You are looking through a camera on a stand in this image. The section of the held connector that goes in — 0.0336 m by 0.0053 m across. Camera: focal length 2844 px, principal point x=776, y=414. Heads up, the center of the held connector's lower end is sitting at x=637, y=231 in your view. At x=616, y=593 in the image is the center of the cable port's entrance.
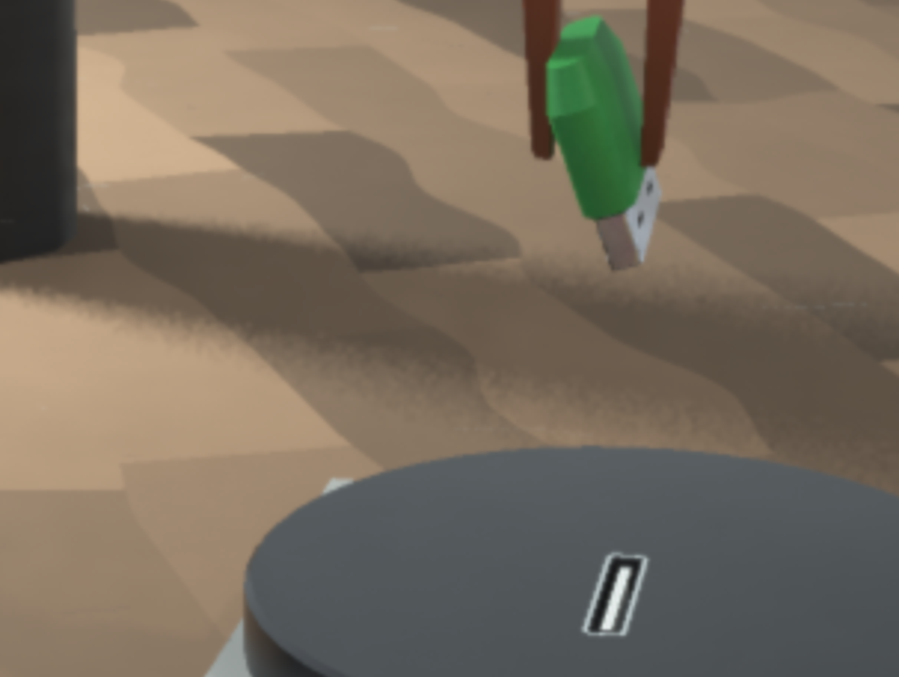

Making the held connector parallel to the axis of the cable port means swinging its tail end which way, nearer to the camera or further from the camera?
Further
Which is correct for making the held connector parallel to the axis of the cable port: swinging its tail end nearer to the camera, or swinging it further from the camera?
Further
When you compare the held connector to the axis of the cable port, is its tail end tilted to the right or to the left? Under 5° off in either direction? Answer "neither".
Left
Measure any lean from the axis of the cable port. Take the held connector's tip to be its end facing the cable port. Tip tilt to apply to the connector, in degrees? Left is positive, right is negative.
+20°
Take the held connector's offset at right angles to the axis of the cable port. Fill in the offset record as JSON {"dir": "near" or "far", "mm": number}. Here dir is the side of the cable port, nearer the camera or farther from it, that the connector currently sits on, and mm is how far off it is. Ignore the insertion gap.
{"dir": "far", "mm": 5.0}
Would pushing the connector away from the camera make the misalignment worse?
Yes
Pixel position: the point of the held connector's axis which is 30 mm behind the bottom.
x=579, y=56
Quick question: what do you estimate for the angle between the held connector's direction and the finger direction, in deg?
21°
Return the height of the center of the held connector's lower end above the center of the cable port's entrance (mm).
60.4 mm
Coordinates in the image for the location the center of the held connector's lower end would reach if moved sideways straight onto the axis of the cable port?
x=633, y=239
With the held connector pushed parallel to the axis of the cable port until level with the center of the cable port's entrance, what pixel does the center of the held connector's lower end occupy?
x=619, y=582
